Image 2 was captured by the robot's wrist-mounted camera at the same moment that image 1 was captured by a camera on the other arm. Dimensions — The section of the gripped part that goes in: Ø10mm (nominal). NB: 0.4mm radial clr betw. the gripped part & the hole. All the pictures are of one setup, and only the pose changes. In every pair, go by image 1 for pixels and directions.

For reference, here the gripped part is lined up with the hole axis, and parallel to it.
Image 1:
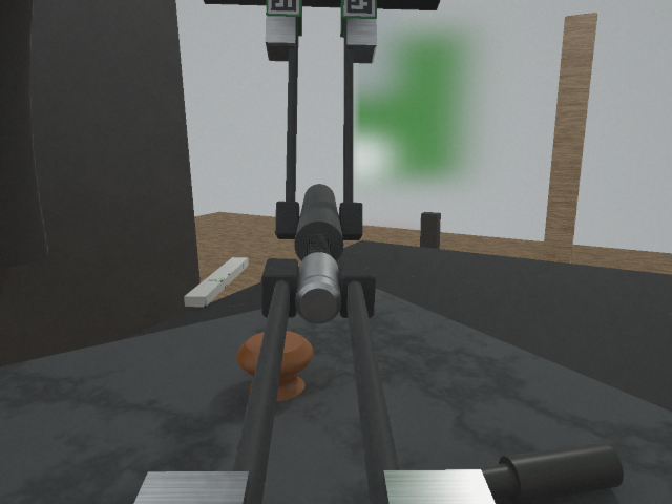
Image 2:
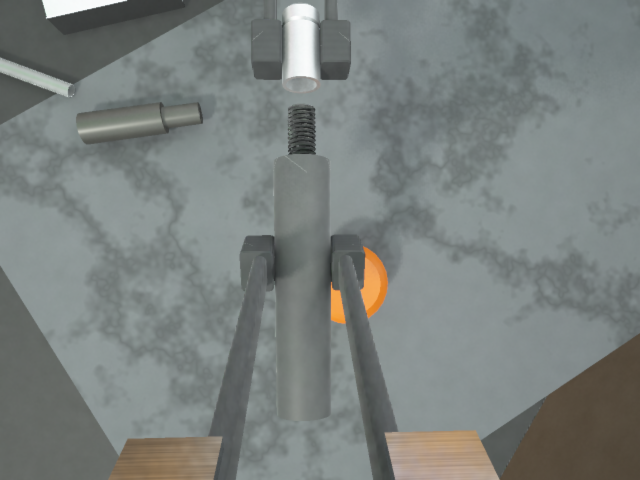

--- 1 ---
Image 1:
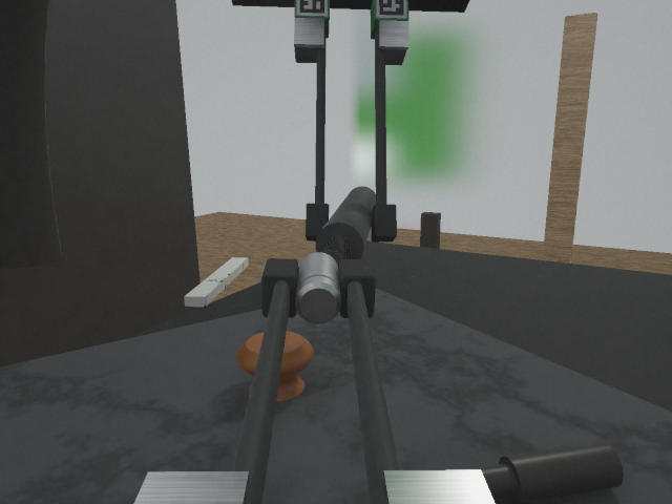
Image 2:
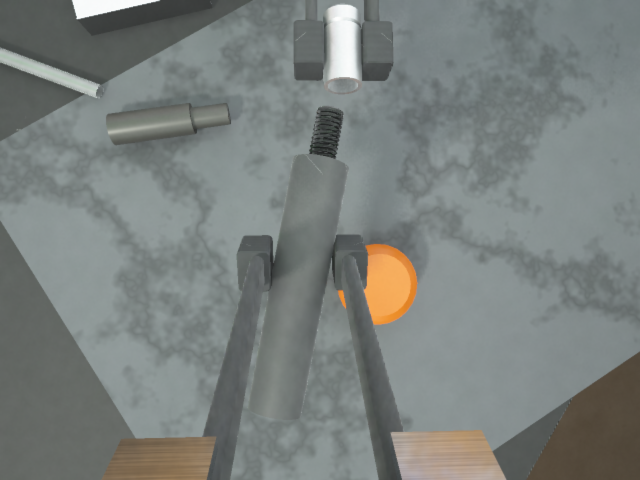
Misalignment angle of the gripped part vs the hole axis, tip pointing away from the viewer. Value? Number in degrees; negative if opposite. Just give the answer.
-1
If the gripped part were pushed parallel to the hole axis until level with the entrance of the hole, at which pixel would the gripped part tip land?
(331, 271)
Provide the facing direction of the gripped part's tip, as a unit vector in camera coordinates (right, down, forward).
[-0.16, 0.32, -0.94]

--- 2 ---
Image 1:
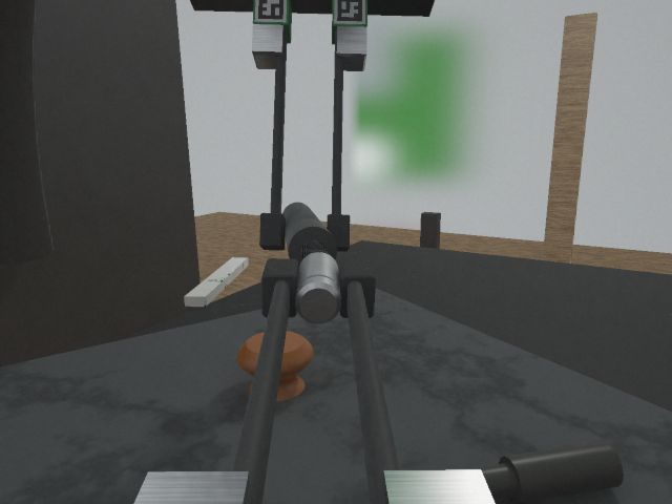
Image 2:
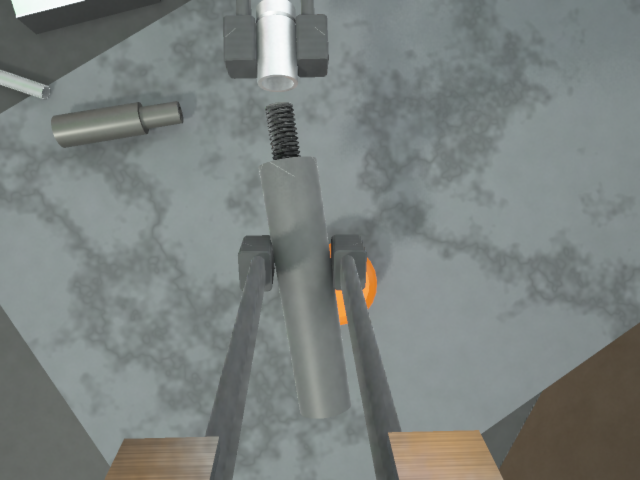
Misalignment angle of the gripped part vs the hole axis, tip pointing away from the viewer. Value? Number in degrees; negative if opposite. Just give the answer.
-6
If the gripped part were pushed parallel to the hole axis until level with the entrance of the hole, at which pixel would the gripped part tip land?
(318, 271)
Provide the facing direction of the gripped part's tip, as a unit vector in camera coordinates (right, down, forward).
[0.15, 0.23, -0.96]
